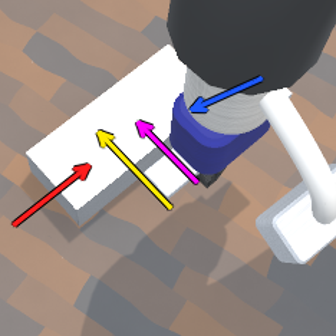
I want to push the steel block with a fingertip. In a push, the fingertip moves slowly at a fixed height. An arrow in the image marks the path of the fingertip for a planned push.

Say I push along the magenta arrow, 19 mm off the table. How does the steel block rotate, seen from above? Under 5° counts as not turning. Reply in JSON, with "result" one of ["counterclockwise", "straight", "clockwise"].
{"result": "counterclockwise"}
